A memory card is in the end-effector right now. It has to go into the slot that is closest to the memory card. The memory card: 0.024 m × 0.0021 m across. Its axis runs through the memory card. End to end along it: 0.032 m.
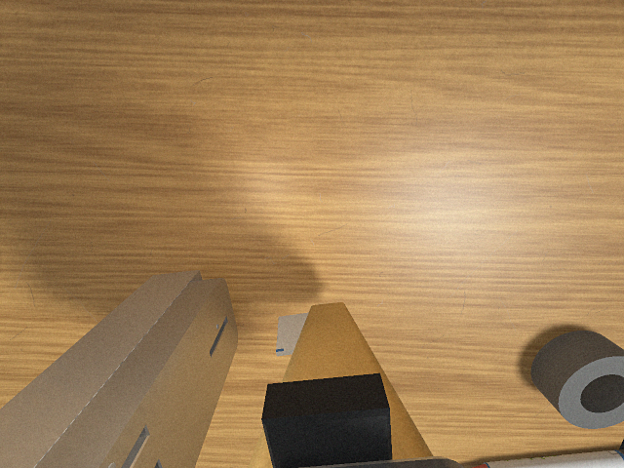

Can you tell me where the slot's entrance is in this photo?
(219, 335)
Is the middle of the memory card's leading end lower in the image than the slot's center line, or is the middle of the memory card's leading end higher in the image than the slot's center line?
Lower
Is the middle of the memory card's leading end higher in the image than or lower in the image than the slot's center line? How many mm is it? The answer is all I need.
2.2 mm lower
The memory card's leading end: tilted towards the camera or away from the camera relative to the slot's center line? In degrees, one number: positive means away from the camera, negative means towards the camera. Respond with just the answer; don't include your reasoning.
-2
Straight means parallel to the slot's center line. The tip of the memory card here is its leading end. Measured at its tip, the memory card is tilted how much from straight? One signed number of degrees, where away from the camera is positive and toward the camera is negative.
-2°
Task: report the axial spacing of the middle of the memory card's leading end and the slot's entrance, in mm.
25.2
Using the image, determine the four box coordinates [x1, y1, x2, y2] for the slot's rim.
[209, 316, 227, 358]
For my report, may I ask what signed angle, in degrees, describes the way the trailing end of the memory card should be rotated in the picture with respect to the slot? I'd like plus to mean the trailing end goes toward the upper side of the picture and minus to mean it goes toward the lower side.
-2°
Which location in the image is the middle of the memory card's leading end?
(277, 334)
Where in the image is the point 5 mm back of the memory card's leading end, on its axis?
(289, 333)
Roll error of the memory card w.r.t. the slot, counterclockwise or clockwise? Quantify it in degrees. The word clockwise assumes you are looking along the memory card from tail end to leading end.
2 degrees counterclockwise
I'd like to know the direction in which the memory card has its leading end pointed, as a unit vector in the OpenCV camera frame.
[-0.99, 0.13, -0.02]
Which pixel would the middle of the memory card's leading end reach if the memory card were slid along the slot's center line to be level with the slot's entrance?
(219, 341)
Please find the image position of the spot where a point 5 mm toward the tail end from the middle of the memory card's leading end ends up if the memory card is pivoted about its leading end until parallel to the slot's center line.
(289, 333)
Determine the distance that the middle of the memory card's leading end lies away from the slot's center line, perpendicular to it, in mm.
2.2
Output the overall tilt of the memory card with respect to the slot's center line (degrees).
3
